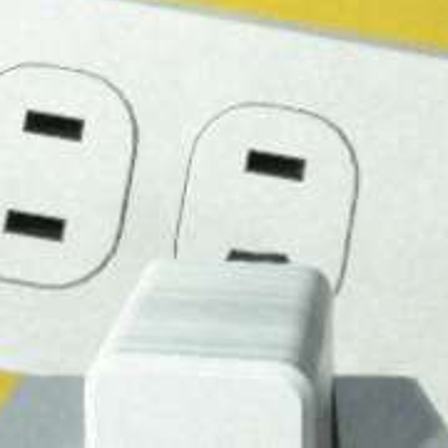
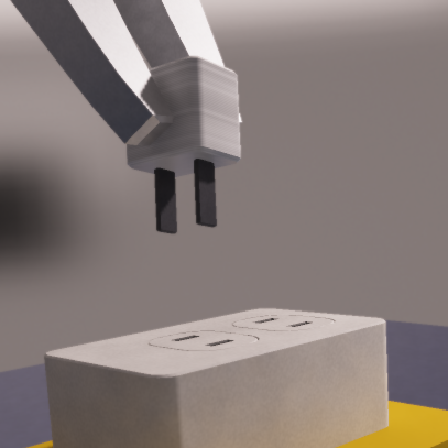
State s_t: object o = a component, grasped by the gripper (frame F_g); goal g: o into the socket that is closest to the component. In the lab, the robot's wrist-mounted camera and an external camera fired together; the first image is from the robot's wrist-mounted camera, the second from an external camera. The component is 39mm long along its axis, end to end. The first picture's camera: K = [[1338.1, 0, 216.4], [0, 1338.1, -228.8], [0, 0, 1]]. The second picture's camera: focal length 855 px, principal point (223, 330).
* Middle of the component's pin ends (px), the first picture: (259, 316)
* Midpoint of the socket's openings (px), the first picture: (267, 215)
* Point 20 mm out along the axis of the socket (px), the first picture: (279, 253)
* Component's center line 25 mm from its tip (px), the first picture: (224, 429)
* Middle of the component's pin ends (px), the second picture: (186, 229)
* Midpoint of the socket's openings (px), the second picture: (202, 340)
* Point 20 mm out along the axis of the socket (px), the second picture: (196, 259)
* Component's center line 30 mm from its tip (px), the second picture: (181, 110)
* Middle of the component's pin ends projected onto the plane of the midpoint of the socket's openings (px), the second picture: (193, 337)
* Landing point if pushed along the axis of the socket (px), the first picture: (246, 254)

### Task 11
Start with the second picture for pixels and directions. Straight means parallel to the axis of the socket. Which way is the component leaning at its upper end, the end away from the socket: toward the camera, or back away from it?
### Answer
Back away from it

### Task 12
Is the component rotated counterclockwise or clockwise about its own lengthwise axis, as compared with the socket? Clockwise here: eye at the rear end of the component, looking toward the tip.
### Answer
Counterclockwise

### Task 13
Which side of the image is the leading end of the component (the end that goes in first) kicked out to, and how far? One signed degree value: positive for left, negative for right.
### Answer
1.6°

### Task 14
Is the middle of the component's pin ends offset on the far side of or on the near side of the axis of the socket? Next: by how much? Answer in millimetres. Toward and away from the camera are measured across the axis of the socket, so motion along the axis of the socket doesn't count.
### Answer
Far side, 5.2 mm

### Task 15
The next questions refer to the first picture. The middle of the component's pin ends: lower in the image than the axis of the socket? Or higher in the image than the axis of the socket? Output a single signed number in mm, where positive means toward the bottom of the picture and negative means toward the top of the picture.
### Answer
4.9
